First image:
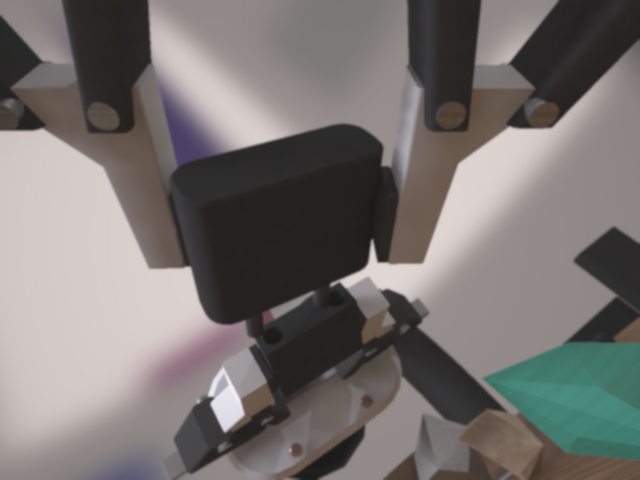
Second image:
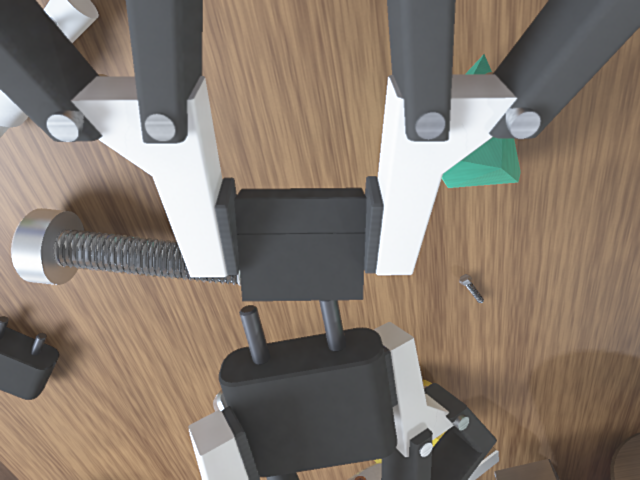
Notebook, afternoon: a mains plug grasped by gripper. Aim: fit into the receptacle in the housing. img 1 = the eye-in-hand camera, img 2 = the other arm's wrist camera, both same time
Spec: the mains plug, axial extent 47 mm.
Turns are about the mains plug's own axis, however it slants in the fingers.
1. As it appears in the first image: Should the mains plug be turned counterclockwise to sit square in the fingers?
no
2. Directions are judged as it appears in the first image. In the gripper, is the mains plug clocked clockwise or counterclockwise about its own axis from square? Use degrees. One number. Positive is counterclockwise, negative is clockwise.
28
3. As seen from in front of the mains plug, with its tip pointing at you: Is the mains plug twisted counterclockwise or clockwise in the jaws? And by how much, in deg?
28° clockwise
